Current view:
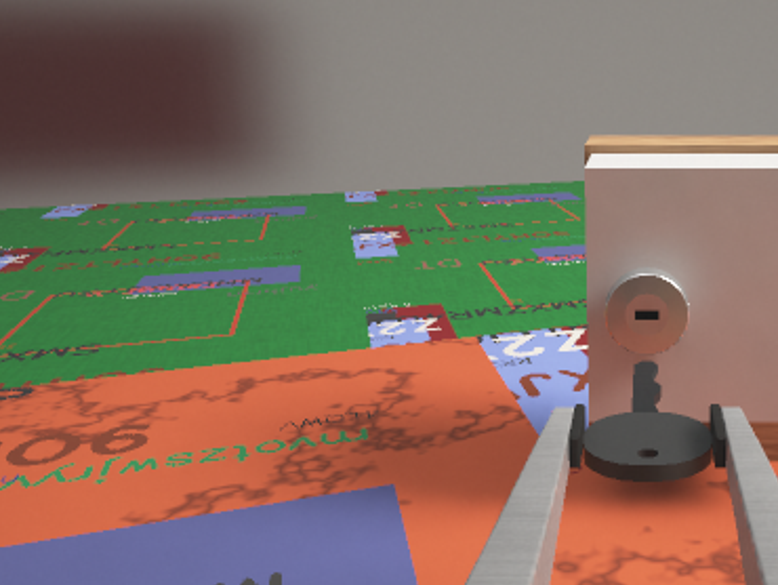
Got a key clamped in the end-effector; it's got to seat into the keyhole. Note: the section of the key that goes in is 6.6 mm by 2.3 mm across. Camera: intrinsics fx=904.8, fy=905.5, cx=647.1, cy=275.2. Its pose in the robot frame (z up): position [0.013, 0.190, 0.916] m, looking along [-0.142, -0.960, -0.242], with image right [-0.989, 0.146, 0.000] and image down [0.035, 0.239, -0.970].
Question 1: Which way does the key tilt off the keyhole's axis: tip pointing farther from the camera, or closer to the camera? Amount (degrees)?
0°
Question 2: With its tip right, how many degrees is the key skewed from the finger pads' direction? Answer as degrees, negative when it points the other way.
0
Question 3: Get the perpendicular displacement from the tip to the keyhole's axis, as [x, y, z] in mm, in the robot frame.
[0.1, 0.0, 0.1]
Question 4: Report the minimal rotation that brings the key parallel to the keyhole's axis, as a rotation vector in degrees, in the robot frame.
[0, 0, 0]
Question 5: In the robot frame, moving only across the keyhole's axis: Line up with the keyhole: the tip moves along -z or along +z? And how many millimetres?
0 mm
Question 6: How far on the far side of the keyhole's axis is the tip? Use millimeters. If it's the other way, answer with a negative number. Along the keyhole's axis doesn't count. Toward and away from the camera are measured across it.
0
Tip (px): [647, 365]
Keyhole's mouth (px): [647, 315]
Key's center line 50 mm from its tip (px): [647, 454]
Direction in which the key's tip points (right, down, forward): [0.00, -0.24, 0.97]
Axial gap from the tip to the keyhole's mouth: 42 mm
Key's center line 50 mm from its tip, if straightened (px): [648, 454]
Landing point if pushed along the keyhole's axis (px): [647, 315]
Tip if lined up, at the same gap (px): [647, 364]
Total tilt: 0°
